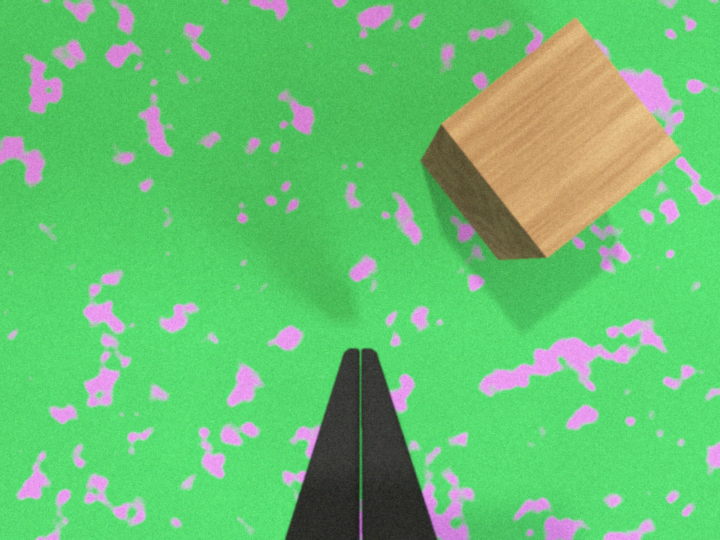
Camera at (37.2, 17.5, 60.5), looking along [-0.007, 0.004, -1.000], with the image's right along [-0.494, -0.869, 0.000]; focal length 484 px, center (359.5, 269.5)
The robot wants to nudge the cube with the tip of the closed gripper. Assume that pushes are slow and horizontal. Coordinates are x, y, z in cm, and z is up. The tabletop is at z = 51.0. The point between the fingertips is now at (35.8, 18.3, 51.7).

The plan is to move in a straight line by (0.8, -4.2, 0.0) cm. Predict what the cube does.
It slides, and turns counterclockwise by about 30° (seen from above).

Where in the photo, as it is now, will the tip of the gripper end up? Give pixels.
(541, 204)

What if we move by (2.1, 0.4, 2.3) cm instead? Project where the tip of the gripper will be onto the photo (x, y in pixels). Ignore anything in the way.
(255, 261)

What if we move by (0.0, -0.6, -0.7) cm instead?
(389, 332)

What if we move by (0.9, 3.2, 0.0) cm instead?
(183, 396)

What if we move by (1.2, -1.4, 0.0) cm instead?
(393, 262)

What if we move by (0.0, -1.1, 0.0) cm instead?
(415, 324)

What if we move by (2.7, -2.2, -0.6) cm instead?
(388, 172)
